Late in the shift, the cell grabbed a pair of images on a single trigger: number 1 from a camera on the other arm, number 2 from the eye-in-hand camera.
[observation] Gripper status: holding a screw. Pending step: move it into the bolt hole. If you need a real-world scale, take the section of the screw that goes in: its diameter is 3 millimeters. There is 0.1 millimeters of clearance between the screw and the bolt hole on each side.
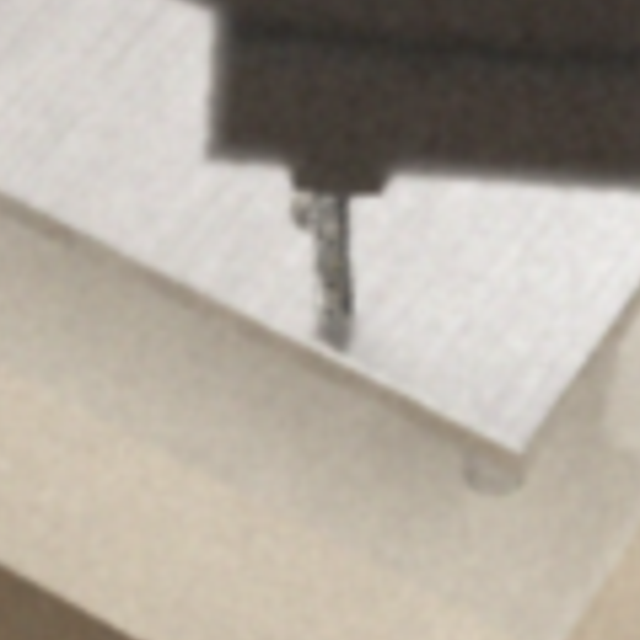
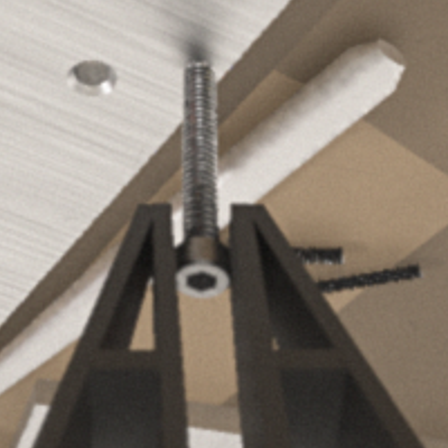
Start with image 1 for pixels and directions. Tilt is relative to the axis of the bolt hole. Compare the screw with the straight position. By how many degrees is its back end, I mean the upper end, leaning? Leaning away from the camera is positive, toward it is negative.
+3°
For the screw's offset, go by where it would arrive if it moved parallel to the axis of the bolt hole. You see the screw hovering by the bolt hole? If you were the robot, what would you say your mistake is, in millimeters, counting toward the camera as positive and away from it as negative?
+9.8 mm
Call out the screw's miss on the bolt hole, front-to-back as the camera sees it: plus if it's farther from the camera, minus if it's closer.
-9.8 mm
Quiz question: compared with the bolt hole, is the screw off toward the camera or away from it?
Toward it
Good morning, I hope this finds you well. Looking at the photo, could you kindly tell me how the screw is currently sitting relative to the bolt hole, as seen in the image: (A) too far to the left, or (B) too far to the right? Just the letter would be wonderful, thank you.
B
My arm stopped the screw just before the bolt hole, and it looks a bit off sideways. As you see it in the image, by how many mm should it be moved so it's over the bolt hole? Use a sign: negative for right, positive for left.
+0.7 mm
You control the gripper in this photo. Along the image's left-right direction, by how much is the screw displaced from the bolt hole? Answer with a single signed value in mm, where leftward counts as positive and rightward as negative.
-0.7 mm
